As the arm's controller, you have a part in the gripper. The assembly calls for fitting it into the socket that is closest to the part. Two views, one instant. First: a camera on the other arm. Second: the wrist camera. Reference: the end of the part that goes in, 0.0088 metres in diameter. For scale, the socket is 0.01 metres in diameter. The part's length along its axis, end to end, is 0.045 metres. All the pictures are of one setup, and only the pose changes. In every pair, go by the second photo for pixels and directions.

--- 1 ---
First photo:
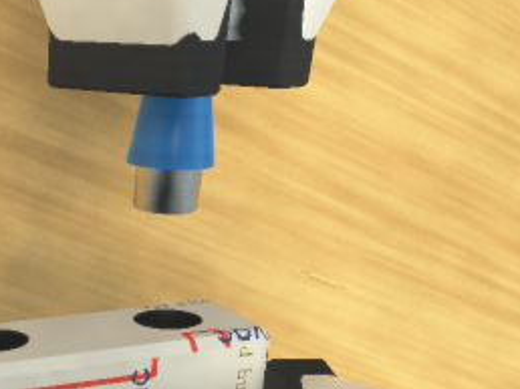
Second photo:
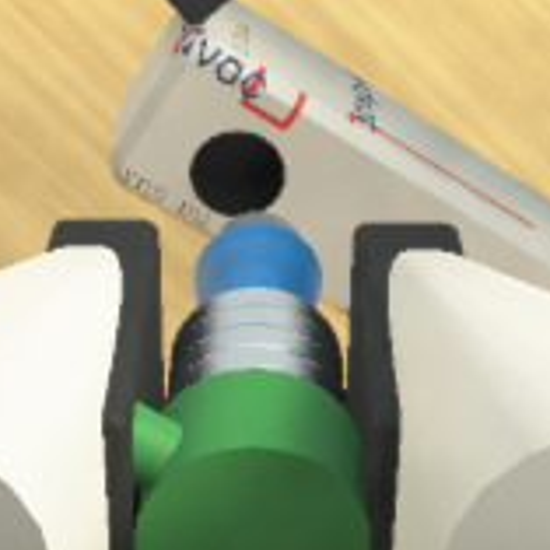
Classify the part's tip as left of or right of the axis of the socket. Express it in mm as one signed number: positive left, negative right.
-2.1
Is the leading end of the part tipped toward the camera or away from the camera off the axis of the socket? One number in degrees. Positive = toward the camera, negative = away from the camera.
-3
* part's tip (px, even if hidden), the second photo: [258, 252]

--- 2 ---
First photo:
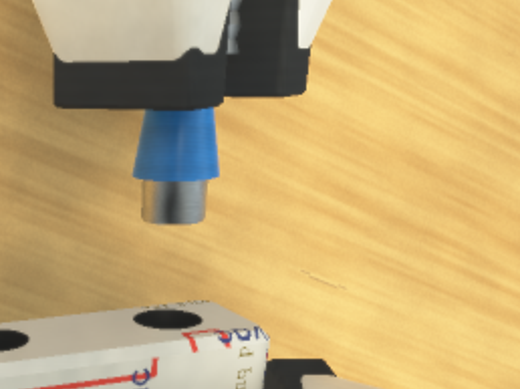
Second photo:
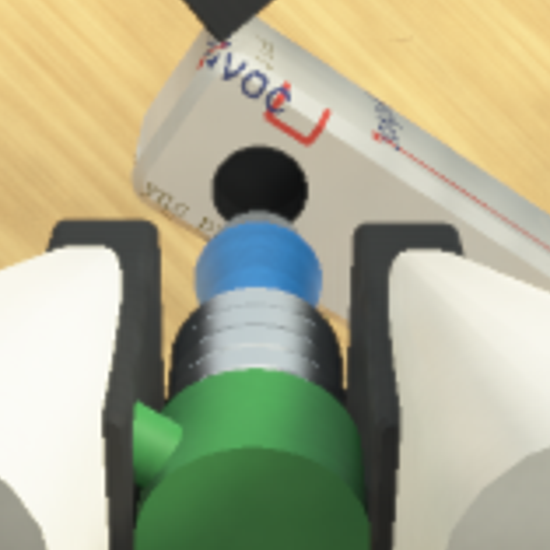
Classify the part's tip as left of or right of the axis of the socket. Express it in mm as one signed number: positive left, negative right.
0.0
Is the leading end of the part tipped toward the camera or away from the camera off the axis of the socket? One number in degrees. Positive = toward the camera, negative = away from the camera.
0
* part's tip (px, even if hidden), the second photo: [258, 252]

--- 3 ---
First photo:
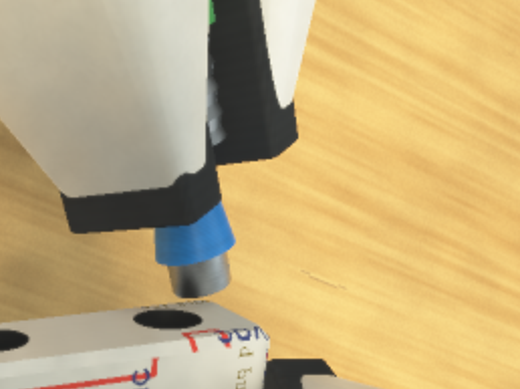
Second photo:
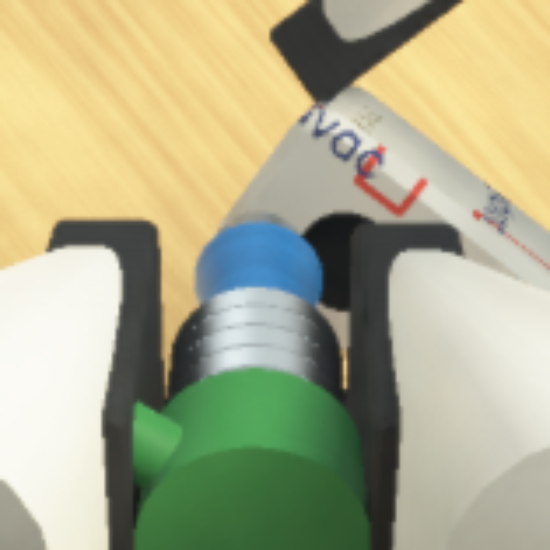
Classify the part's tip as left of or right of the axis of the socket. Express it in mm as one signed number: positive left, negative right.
7.8
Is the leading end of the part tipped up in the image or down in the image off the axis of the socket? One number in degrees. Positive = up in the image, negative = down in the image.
10
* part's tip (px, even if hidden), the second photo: [258, 252]

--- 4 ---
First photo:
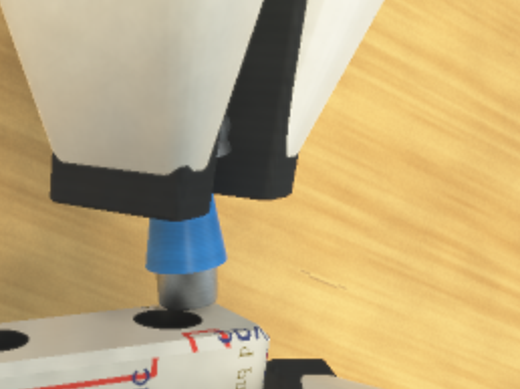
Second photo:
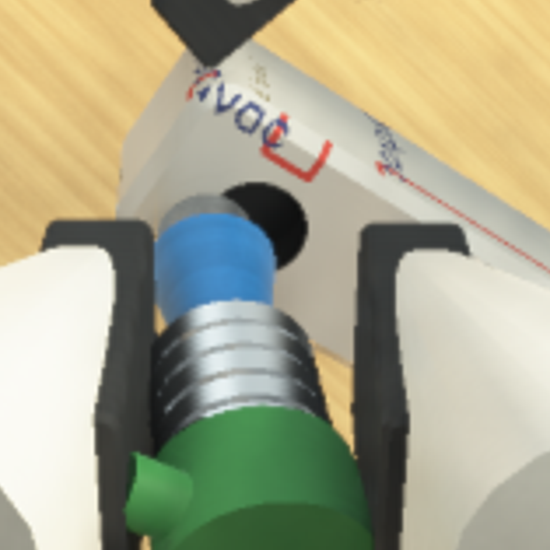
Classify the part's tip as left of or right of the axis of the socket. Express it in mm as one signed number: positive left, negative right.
4.9
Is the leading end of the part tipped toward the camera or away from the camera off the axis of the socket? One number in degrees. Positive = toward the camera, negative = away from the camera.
5
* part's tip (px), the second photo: [204, 232]

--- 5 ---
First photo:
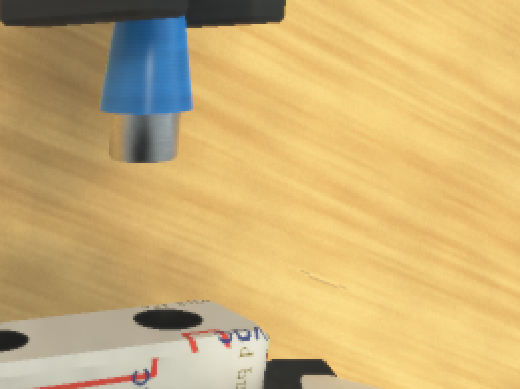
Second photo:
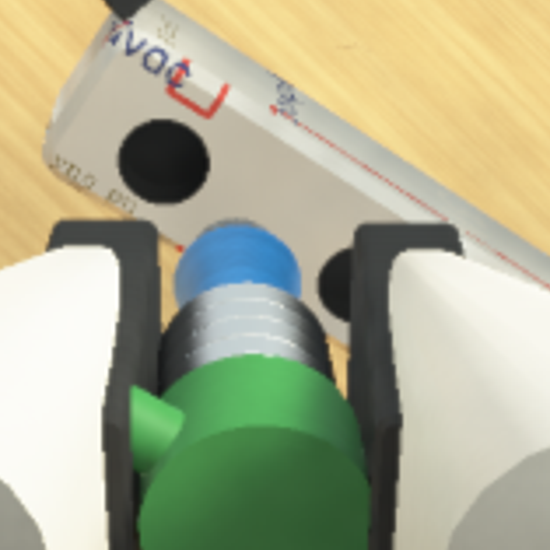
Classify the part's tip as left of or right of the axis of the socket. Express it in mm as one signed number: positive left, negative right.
-7.8
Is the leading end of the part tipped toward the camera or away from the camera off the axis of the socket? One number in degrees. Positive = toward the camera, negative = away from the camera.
-2
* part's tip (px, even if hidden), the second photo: [235, 259]
